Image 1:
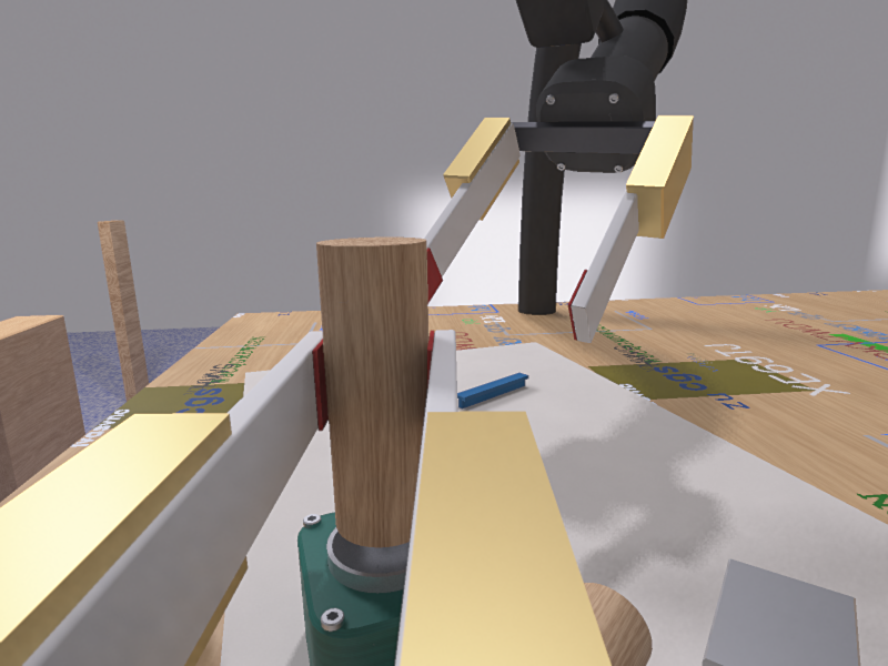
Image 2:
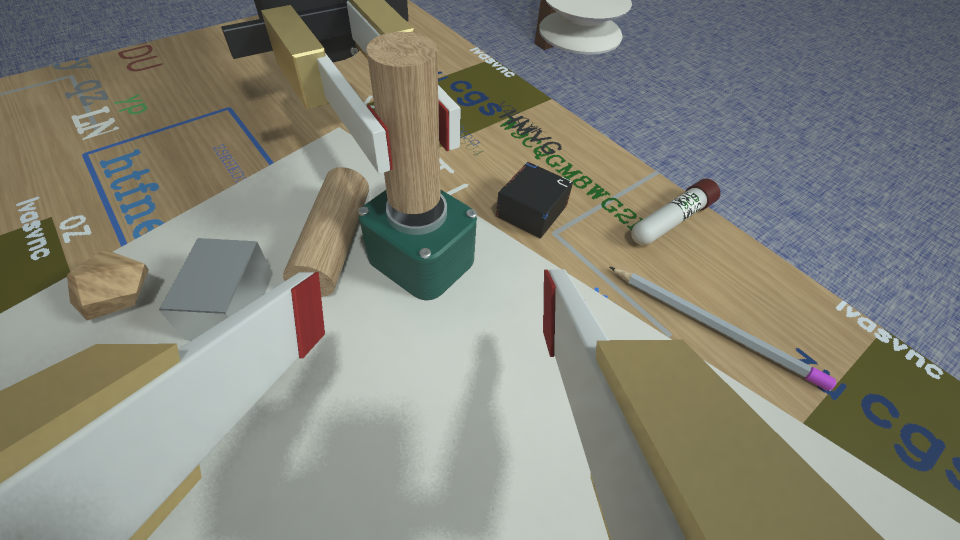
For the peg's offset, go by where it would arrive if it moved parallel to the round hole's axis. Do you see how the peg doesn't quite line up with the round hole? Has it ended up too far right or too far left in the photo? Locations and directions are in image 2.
It's ended up too far left.
